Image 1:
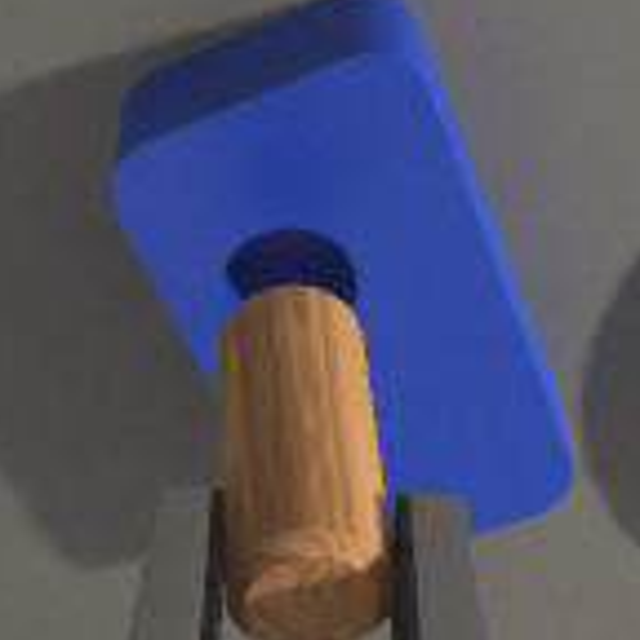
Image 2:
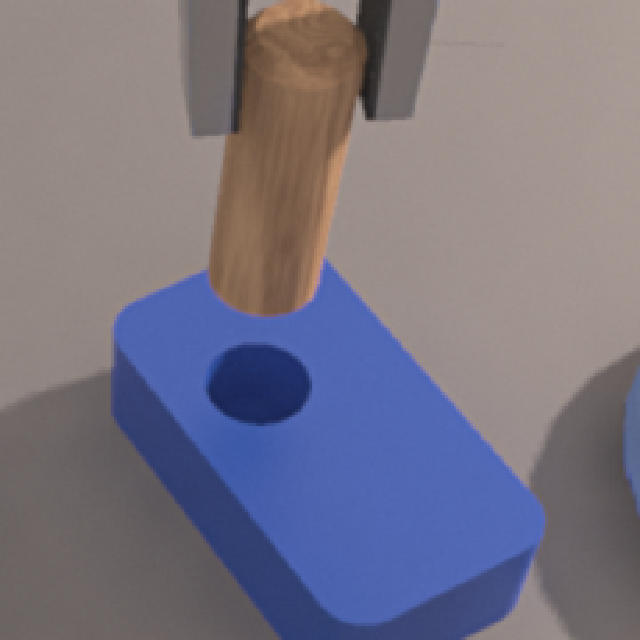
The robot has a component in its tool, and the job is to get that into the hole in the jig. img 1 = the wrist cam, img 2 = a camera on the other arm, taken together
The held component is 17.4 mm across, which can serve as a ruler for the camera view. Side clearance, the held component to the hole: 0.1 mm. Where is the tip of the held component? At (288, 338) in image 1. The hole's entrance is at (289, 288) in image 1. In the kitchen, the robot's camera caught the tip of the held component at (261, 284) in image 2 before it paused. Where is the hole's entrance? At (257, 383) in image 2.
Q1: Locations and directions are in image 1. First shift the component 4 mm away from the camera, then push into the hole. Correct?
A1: No. Swing the component's rear end 2° left, pivoting on its tip. Then make that move, and guide it straight in.
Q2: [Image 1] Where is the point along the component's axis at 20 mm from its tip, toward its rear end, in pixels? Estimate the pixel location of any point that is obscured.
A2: (297, 440)
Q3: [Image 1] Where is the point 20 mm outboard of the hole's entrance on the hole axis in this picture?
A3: (291, 377)
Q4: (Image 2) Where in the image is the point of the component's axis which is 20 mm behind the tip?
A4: (278, 186)
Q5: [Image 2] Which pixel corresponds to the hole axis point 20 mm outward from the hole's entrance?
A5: (268, 296)
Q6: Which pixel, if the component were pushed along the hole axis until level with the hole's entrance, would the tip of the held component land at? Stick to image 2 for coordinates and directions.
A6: (251, 363)
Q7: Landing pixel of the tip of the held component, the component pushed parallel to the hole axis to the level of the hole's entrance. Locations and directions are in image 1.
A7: (286, 259)
